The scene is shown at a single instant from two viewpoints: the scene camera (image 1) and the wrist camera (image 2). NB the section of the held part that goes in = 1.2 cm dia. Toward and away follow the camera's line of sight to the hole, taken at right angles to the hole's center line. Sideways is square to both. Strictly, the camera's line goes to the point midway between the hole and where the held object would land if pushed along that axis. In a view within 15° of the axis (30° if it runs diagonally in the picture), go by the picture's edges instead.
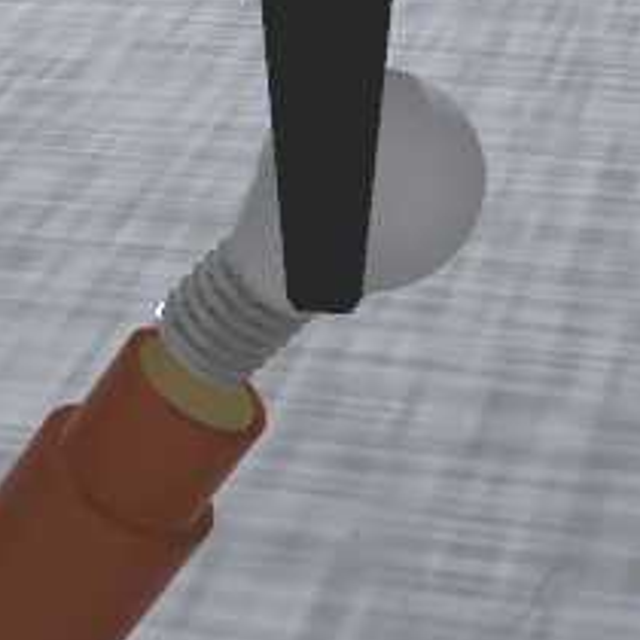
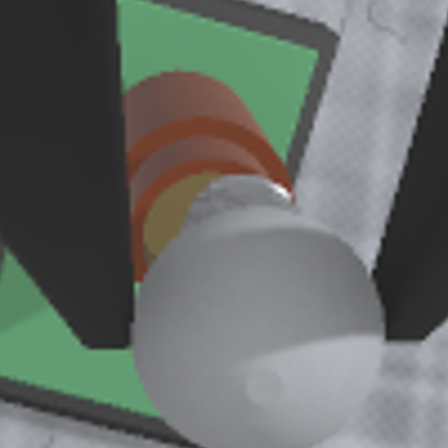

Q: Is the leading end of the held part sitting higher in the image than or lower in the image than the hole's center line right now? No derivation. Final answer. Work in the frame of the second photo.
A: higher
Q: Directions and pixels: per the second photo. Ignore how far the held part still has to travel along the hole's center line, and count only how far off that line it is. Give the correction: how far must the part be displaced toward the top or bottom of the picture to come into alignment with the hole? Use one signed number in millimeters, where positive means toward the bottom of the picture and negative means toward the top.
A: +1 mm
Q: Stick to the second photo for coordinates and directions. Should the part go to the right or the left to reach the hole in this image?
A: The left
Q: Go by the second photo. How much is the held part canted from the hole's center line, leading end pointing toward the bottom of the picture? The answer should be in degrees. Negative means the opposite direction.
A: -8.1
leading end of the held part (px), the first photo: (198, 346)
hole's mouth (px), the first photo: (196, 383)
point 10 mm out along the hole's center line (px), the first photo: (251, 310)
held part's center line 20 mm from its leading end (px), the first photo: (331, 216)
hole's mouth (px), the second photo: (209, 239)
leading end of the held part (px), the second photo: (241, 229)
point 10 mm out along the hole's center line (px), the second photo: (217, 262)
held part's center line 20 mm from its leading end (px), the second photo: (253, 309)
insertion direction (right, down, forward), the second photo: [-0.04, -0.30, 0.95]
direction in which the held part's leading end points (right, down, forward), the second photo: [0.00, -0.43, 0.90]
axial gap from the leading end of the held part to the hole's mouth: 2 mm
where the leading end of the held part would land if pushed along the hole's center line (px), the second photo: (239, 225)
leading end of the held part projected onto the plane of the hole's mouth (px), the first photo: (186, 361)
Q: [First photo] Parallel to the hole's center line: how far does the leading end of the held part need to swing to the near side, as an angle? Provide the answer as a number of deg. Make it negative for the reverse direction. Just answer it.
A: 0.1
